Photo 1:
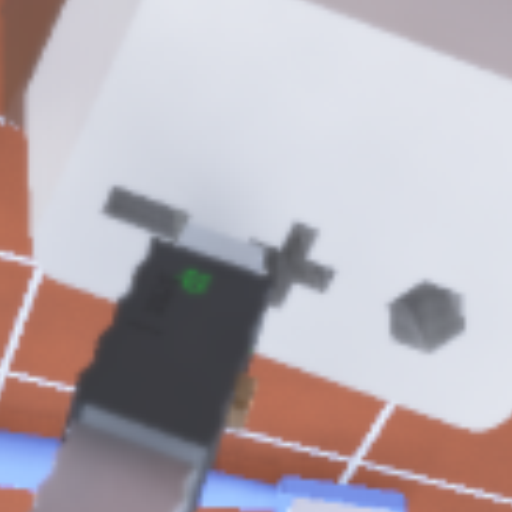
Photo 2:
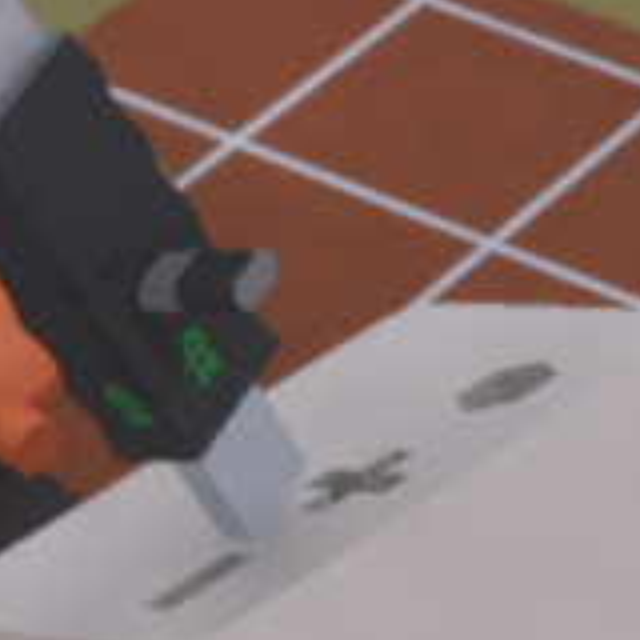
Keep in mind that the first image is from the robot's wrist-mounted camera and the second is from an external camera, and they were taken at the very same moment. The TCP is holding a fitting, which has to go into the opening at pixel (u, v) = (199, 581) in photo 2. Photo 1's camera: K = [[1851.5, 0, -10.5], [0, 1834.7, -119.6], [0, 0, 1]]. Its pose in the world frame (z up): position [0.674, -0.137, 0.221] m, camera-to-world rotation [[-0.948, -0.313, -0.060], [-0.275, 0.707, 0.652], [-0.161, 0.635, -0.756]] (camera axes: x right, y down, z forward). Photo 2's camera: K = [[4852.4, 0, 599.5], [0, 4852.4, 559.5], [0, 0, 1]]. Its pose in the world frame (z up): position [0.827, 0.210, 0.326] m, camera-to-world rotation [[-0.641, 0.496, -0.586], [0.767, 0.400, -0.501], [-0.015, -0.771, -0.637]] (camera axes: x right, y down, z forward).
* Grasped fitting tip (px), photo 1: (223, 247)
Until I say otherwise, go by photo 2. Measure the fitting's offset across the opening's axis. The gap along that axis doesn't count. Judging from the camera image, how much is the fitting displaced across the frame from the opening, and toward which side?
6.9 mm toward the right
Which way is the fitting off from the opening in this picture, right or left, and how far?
Right, 6.9 mm
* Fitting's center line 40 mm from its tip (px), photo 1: (131, 455)
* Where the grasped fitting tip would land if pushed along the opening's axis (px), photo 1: (221, 237)
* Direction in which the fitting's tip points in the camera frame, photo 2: [0.44, 0.70, 0.56]
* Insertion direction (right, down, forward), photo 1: [0.00, -0.28, 0.96]
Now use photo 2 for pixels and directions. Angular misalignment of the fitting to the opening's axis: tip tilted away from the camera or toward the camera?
Away
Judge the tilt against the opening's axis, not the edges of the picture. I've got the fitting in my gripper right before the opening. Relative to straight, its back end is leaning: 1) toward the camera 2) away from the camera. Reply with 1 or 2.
1
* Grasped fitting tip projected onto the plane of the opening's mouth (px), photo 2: (278, 528)
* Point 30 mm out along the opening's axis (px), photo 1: (173, 367)
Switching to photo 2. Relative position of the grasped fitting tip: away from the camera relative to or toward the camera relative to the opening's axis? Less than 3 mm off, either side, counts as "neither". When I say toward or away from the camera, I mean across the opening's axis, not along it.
Away
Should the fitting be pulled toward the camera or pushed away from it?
pulled
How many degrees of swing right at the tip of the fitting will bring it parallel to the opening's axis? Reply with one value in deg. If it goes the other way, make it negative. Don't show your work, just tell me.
-11
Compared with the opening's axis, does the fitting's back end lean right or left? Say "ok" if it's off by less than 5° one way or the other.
Left
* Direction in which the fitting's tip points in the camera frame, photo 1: [0.31, -0.25, 0.92]
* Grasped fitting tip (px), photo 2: (268, 502)
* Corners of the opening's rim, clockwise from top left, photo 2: (141, 607), (228, 552), (256, 555), (169, 610)
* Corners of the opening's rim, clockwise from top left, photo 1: (113, 185), (191, 213), (177, 242), (100, 213)
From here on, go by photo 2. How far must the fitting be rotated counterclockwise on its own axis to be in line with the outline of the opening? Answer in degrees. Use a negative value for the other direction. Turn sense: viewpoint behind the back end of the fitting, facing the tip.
-10
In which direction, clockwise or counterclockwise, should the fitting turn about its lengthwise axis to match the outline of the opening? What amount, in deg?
Clockwise, 10°
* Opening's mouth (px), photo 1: (145, 213)
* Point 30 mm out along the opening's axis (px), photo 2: (53, 213)
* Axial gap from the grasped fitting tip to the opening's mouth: 2.2 mm
